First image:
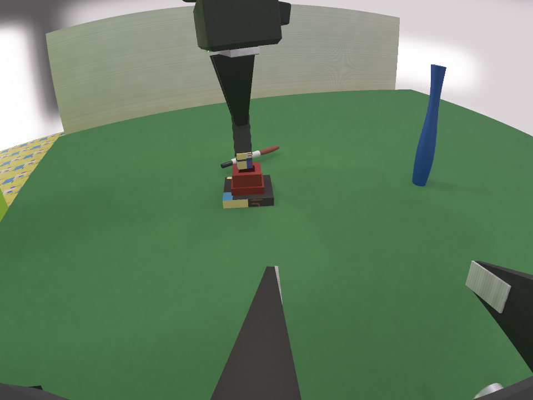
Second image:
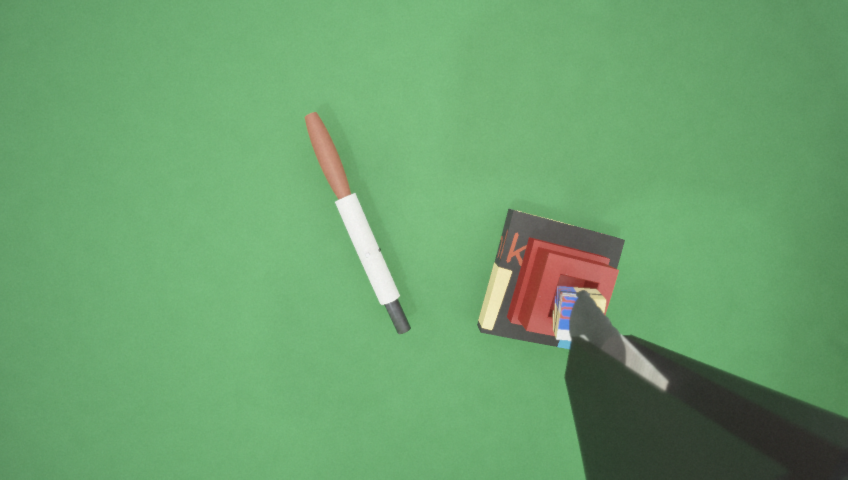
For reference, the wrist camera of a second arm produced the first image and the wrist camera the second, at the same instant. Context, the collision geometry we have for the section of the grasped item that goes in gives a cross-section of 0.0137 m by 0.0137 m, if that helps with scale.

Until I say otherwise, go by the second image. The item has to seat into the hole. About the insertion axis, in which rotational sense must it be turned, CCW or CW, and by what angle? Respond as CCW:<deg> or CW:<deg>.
CW:10
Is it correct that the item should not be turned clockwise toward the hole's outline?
No
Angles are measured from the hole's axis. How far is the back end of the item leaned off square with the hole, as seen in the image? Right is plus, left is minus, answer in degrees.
-12°
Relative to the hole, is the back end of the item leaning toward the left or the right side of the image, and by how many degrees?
Toward the left side, 12 degrees
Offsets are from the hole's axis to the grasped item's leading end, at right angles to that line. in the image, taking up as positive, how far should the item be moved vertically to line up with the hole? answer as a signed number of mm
+1.8 mm
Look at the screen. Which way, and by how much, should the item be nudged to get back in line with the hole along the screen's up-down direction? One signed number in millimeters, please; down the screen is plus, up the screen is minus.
-1.8 mm
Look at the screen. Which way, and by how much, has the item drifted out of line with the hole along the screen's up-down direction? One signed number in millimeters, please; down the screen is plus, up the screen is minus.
+1.8 mm
